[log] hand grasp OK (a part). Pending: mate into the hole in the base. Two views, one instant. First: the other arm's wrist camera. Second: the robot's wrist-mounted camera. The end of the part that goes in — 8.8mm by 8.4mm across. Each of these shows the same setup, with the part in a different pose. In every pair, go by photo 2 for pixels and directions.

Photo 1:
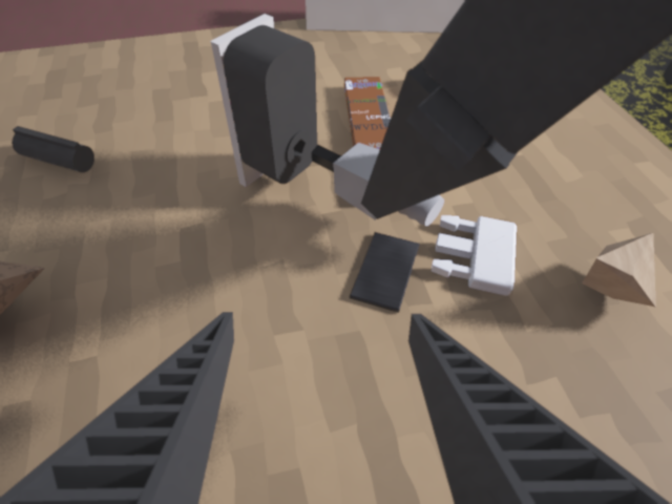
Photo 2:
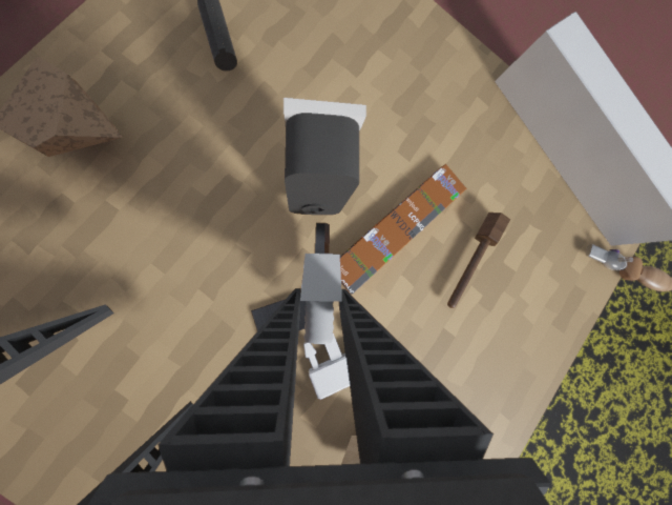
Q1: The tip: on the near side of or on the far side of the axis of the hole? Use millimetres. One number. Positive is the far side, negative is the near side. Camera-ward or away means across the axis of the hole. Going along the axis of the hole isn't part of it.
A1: 1
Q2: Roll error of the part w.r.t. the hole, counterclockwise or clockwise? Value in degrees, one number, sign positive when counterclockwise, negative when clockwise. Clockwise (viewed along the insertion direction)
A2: 0.4
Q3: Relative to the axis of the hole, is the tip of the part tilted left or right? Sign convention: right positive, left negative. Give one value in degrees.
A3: 1.0
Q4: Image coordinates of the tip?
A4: (322, 223)
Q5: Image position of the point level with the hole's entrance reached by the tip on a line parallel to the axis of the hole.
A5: (322, 210)

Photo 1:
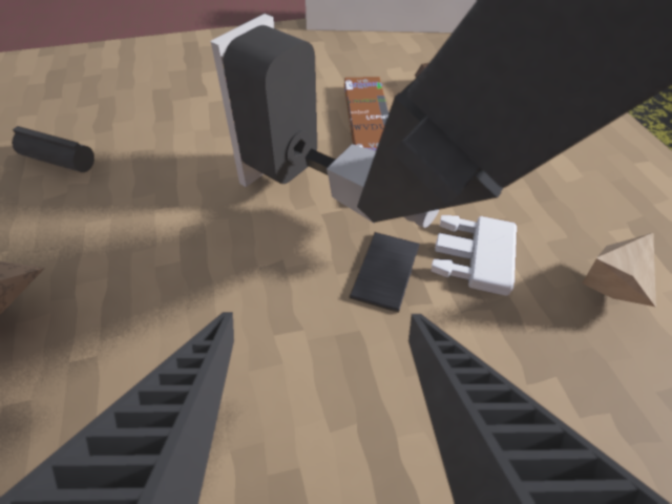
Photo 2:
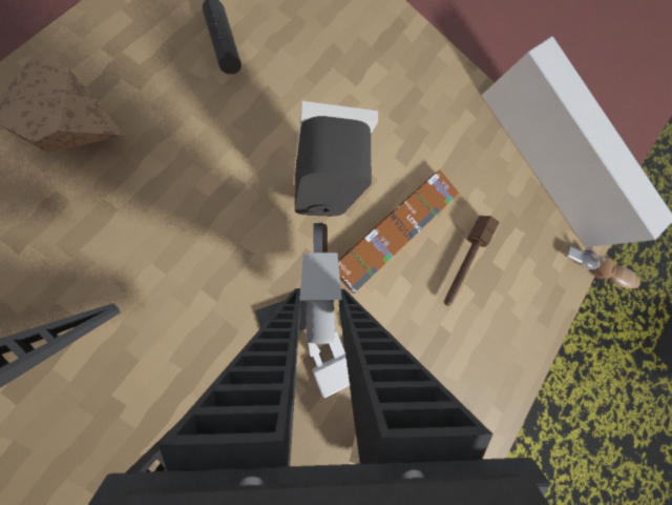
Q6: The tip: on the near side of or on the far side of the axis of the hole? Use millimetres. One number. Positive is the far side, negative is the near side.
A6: 0
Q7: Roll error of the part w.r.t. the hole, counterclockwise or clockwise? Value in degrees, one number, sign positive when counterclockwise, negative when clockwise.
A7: 6.6
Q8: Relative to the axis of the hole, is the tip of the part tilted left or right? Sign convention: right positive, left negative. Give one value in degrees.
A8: -0.8
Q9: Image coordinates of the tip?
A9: (319, 224)
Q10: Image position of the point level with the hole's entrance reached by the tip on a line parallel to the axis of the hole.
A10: (319, 210)

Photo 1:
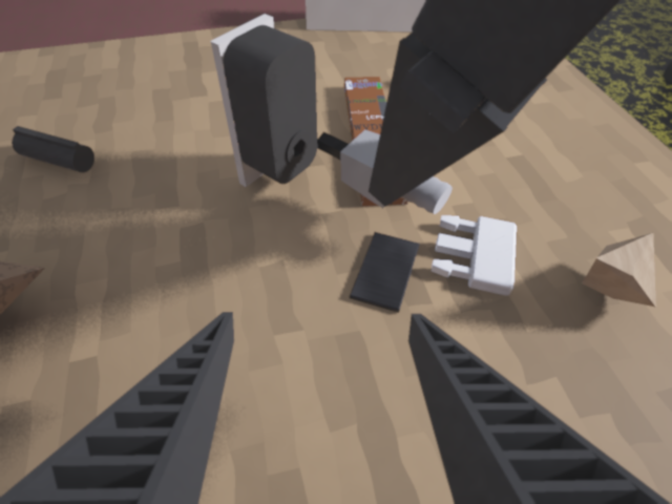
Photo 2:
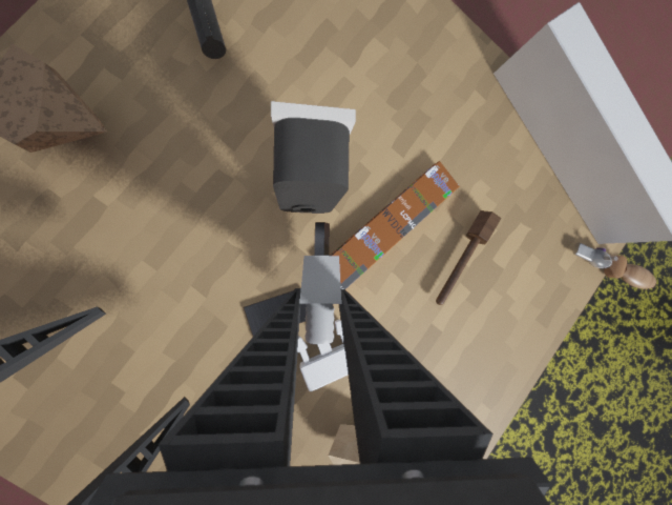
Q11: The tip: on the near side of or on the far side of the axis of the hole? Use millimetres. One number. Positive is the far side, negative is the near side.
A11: -3
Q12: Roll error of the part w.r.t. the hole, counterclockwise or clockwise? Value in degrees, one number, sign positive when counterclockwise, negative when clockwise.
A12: 3.7
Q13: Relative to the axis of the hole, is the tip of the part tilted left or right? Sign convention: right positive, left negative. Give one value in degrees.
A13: 0.0
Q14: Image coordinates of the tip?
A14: (321, 222)
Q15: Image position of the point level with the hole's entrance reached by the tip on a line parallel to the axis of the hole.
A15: (321, 209)

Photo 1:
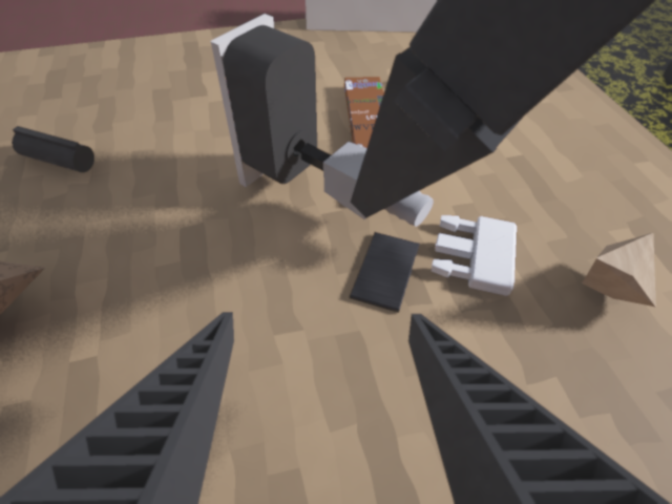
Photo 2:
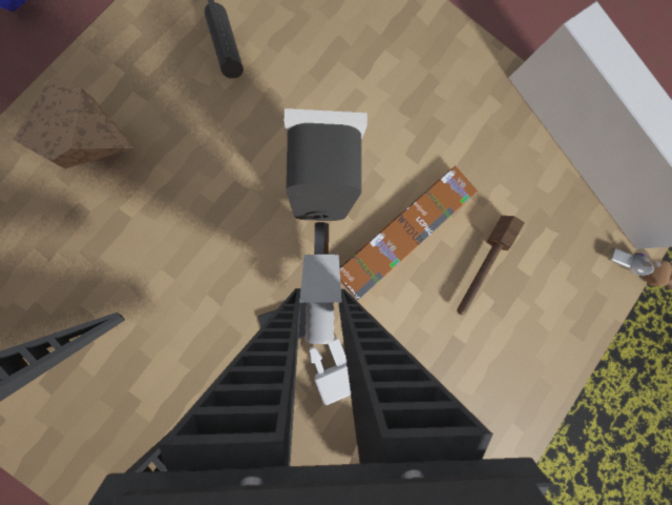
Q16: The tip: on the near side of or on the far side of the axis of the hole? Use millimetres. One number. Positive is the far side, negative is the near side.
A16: 0
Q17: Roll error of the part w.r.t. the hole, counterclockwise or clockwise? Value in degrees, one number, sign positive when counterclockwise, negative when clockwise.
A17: 0.0
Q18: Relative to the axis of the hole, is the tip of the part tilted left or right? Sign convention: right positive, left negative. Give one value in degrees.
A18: 0.0
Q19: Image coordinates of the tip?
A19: (321, 223)
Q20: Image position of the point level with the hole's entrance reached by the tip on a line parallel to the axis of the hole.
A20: (321, 216)

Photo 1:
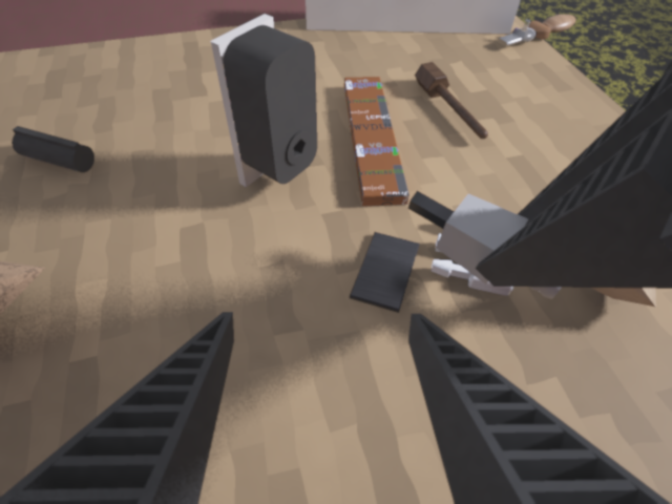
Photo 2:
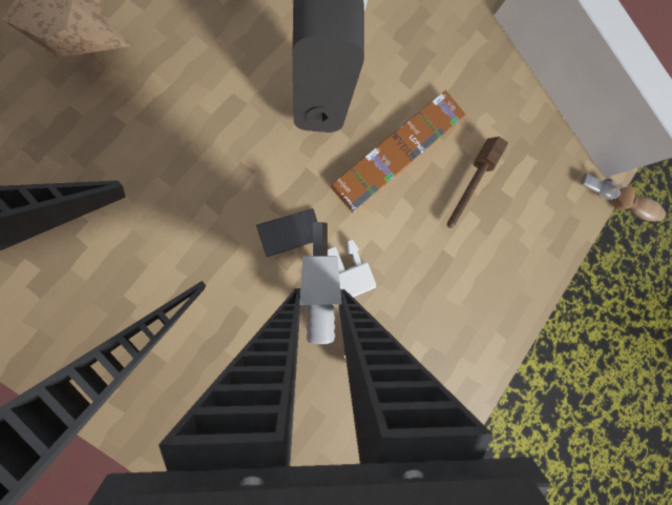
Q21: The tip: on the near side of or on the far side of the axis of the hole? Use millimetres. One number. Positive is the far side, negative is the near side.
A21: -5
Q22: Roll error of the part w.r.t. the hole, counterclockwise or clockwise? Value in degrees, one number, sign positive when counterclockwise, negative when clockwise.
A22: 3.3
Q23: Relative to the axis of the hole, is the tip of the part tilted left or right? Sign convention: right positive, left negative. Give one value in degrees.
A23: -1.3
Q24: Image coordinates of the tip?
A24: (319, 222)
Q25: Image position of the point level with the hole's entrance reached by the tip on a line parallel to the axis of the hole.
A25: (320, 112)

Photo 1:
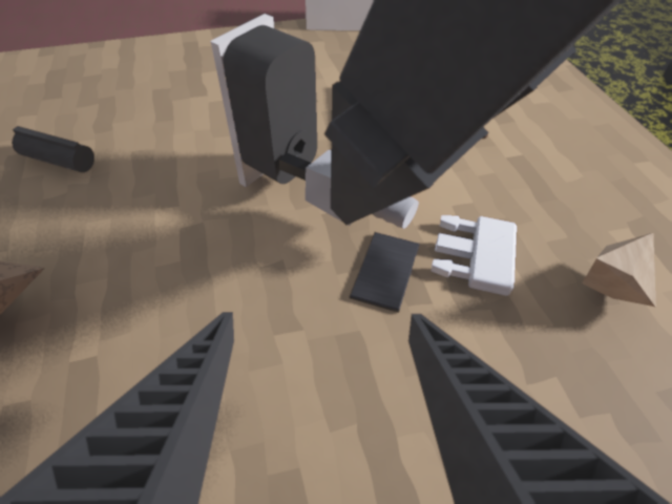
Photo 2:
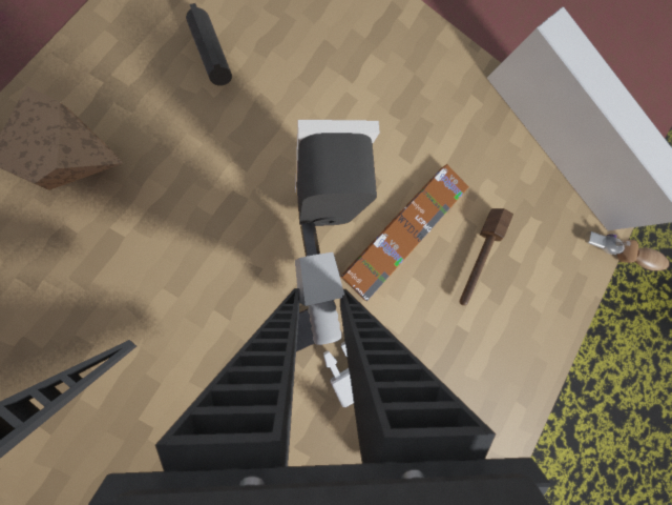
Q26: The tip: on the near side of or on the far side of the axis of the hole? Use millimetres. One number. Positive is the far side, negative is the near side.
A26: -1
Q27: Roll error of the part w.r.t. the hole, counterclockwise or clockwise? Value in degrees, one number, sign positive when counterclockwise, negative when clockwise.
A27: -7.8
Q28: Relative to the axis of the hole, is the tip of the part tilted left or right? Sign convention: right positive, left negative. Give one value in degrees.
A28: -6.2
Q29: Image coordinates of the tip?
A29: (307, 224)
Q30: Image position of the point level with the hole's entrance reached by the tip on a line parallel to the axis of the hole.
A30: (307, 223)
